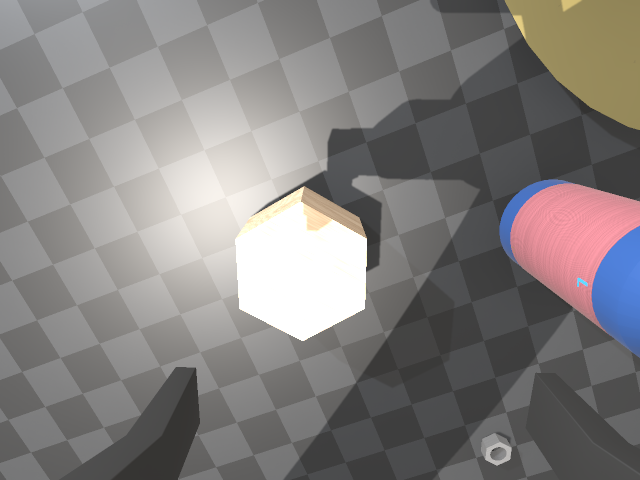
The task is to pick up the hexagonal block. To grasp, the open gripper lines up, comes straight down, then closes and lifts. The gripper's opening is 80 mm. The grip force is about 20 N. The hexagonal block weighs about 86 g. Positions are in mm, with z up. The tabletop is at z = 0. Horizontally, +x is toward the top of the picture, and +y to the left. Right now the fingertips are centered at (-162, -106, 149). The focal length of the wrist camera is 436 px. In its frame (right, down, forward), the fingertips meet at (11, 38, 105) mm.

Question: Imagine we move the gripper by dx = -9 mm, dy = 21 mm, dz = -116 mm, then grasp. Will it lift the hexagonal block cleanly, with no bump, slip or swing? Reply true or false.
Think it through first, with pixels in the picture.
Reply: Open fingertips: (221, 266) and (380, 268)
Their height above the table: 33 mm
Way in: clear.
The fingers overlap it by 11 mm from their tips.
Width at the pads: 61 mm
Once gripped, the pads press on it head-on.
Weight: about 86 g
Center of mass: (303, 259), 1 mm horizontally from the middle of where it's gripped
The pads can hold that.
Answer: true

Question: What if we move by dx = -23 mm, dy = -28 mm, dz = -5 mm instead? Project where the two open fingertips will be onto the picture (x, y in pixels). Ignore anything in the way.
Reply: (316, 459) and (616, 463)

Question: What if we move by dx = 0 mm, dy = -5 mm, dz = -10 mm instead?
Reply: (227, 372) and (531, 377)

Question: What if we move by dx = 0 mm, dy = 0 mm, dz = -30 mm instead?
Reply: (224, 335) and (485, 339)

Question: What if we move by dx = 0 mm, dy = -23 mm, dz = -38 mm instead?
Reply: (300, 323) and (546, 327)

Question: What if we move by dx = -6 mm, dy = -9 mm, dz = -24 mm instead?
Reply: (250, 364) and (520, 369)

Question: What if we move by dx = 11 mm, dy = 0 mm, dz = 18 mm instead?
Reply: (168, 403) and (580, 409)
